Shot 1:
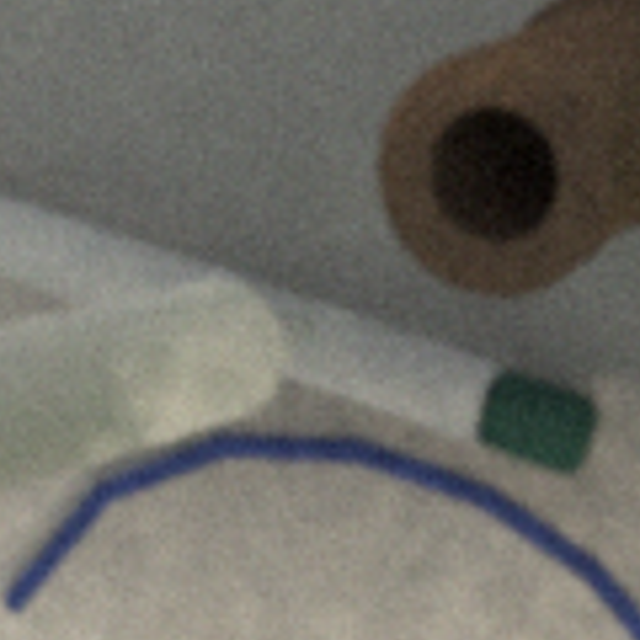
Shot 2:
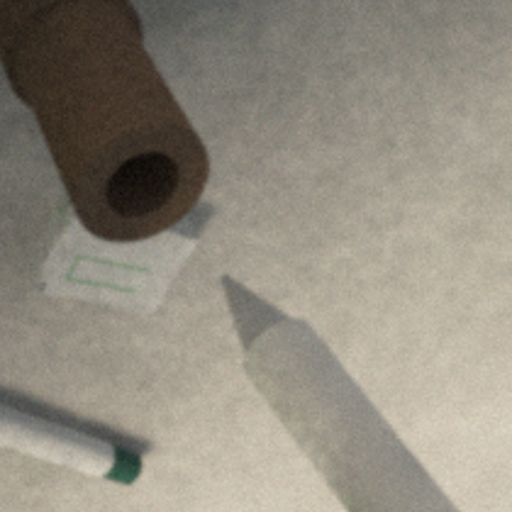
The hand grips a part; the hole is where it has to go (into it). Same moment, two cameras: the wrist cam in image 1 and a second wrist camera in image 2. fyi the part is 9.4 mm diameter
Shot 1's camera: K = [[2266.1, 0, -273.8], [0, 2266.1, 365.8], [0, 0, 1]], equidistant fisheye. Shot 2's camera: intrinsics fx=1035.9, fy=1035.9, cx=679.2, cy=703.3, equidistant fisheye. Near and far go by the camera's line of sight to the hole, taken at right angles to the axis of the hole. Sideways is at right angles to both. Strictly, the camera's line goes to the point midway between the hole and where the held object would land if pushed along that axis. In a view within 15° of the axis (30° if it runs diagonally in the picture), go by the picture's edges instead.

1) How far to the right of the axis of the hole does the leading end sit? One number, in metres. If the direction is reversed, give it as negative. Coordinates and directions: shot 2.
0.0035
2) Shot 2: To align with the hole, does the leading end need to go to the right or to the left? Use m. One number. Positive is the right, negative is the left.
-0.0035
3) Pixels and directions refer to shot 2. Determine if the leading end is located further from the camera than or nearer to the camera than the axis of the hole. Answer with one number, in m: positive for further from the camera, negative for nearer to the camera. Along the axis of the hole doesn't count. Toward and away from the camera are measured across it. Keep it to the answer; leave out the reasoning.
-0.0067
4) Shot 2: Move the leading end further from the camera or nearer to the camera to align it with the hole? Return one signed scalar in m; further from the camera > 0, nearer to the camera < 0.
0.0067
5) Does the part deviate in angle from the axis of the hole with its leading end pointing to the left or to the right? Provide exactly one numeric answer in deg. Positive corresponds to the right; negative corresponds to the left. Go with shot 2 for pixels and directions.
-5
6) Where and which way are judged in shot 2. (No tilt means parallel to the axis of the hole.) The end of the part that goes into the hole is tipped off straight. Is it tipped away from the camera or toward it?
toward
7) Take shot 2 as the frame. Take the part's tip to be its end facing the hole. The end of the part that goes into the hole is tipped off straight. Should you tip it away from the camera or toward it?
away
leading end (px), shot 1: (310, 325)
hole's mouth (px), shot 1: (493, 174)
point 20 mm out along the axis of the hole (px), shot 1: (421, 215)
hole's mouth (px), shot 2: (142, 185)
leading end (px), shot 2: (223, 277)
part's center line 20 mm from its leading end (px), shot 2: (303, 383)
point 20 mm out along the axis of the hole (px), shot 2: (184, 264)
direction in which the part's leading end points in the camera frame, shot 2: [-0.63, -0.77, 0.09]
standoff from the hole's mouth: 0.0328 m
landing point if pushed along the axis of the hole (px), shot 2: (147, 142)
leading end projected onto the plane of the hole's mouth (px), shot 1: (444, 243)
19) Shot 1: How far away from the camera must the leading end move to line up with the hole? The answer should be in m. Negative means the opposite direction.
-0.0069
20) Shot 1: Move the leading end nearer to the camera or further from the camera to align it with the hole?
nearer
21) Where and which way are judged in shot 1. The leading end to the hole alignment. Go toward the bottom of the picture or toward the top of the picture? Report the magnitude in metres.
0.0029 m up
